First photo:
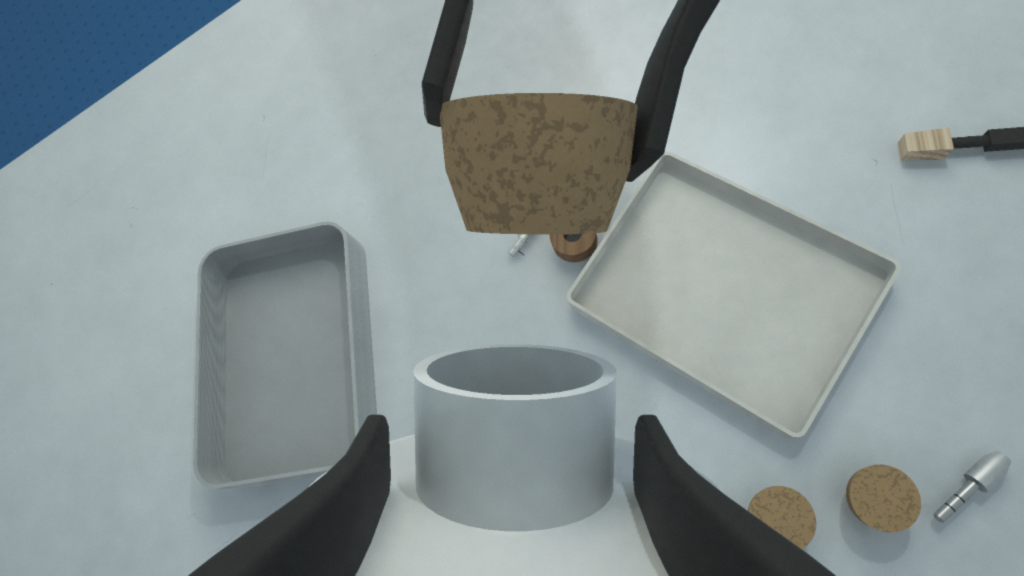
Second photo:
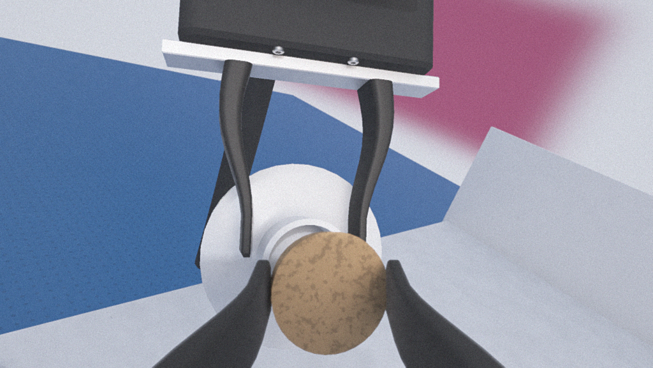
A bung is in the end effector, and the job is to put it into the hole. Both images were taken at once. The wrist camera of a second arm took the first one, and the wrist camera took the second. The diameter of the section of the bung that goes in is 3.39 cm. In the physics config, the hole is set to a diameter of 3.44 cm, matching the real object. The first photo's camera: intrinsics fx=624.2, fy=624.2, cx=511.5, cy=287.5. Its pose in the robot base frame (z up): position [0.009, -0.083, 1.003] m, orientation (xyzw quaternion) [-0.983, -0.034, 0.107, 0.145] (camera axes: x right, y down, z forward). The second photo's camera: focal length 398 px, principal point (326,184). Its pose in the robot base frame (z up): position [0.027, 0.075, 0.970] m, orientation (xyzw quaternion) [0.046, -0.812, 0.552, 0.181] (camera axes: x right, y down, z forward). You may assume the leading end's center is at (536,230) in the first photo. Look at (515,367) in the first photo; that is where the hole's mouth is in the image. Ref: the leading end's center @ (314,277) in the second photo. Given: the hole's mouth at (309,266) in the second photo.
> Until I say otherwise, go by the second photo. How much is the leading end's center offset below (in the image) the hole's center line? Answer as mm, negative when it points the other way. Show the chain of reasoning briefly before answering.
Leading end at (314,277), hole at (309,266)
Gap along the axis ≈ 26.8 mm
Pushed straight in, it lands at (299,264)
Its miss has a component of 2.1 px up in the image
Scale that way ≈ 2.43 px/mm
Offset = 2.1 / 2.43 = 0.9 mm
Final answer: -0.9
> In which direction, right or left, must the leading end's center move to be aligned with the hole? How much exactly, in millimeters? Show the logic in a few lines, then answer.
Leading end at (314,277), hole at (309,266)
Gap along the axis ≈ 26.8 mm
Pushed straight in, it lands at (299,264)
Its miss has a component of 9.2 px left
Scale that way ≈ 2.37 px/mm
Offset = 9.2 / 2.37 = 3.9 mm
Final answer: Right, 3.9 mm
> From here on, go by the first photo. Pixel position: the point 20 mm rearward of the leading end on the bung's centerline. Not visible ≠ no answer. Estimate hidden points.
(537,121)
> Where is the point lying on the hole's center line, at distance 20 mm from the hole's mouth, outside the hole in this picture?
(515,265)
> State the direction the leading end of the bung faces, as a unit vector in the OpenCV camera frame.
[0.00, 0.99, 0.14]
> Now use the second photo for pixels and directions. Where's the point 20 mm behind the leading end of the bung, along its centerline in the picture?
(330,291)
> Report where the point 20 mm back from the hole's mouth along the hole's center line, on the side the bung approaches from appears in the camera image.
(320,275)
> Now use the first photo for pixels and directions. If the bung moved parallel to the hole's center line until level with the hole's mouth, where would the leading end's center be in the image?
(535,368)
